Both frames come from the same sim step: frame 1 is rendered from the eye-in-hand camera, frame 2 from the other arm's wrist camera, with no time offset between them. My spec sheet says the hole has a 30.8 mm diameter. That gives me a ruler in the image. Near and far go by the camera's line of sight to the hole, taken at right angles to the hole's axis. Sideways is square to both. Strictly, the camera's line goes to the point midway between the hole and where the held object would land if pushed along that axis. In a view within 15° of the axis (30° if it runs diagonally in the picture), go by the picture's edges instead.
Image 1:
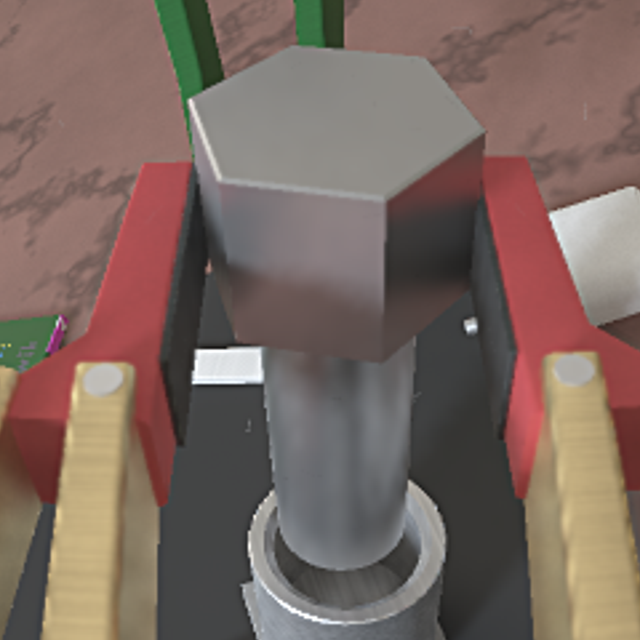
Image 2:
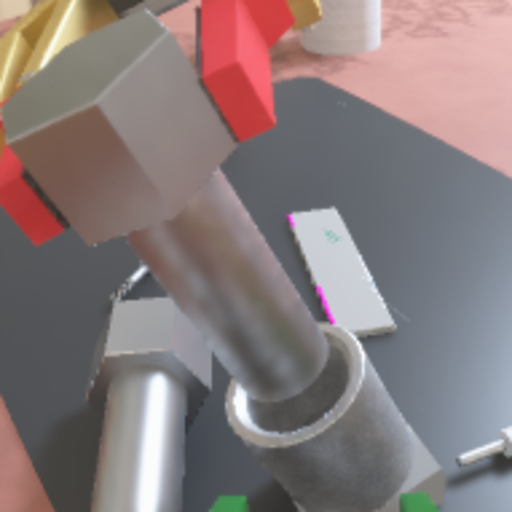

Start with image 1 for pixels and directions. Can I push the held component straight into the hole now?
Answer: Yes. It's lined up and straight, so push it straight in.
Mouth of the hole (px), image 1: (347, 538)
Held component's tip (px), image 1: (341, 516)
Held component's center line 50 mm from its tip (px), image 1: (337, 343)
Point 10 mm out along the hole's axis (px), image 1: (346, 510)
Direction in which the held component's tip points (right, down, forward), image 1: [0.01, 0.80, 0.60]
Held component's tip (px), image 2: (283, 362)
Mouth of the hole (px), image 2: (292, 381)
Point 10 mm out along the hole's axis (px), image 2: (276, 358)
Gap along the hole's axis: 8 mm
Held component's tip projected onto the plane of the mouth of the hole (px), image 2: (295, 379)
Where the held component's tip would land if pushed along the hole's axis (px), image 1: (342, 538)
